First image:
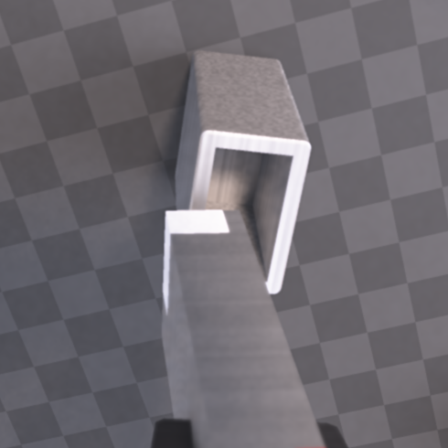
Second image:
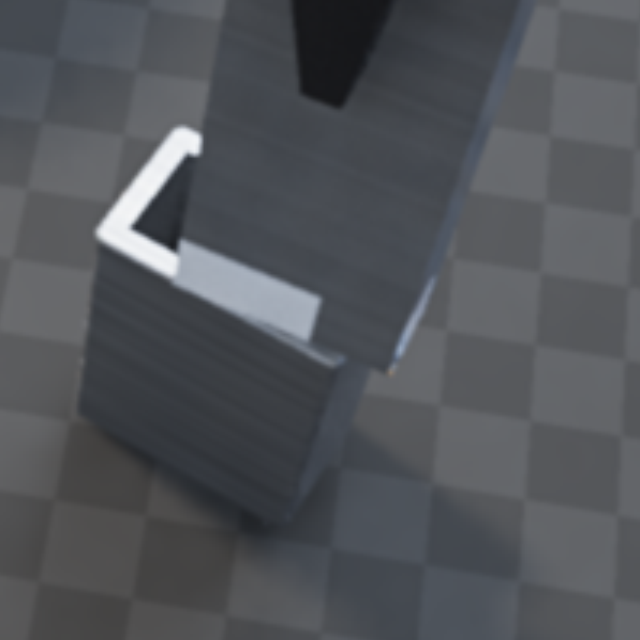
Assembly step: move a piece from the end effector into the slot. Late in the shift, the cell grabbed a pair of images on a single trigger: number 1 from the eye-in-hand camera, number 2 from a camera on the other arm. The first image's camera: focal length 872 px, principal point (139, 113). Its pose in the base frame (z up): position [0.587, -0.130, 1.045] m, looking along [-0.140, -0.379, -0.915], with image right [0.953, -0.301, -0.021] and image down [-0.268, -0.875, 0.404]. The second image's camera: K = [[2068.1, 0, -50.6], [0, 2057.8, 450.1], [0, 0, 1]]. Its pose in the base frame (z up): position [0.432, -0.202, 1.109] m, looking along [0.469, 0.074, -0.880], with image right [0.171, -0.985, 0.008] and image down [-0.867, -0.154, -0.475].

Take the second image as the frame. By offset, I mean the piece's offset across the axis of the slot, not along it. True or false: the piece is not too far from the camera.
True
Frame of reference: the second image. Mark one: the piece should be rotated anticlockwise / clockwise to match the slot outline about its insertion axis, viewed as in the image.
clockwise
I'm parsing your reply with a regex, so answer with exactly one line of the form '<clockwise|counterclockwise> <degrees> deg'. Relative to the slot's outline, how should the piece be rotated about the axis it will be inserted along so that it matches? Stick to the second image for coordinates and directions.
clockwise 5 deg
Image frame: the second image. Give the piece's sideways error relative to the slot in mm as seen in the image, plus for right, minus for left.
+6.7 mm
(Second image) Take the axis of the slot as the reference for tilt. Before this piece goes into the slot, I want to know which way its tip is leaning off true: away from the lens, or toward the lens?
Toward the lens
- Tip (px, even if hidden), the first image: (199, 272)
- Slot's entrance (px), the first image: (242, 216)
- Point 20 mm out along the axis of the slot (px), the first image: (252, 277)
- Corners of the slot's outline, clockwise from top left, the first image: (215, 146), (293, 155), (267, 282), (194, 274)
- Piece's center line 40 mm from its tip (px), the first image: (235, 424)
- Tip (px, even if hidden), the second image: (301, 291)
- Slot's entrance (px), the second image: (255, 241)
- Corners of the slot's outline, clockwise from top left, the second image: (186, 149), (386, 254), (328, 338), (125, 229)
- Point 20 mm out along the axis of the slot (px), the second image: (280, 141)
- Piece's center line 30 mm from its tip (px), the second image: (350, 112)
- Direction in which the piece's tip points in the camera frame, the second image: [-0.03, 0.55, 0.83]
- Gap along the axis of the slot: 6.3 mm
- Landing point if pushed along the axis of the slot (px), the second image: (293, 320)
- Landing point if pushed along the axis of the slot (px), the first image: (197, 254)
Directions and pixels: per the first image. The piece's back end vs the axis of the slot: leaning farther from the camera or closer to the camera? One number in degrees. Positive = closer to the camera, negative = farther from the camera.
1
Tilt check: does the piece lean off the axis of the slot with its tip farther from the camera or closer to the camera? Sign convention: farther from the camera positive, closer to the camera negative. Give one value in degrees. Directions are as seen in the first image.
1
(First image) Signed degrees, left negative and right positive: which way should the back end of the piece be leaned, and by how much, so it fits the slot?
-5°
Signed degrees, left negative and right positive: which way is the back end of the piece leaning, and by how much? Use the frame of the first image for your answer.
+5°
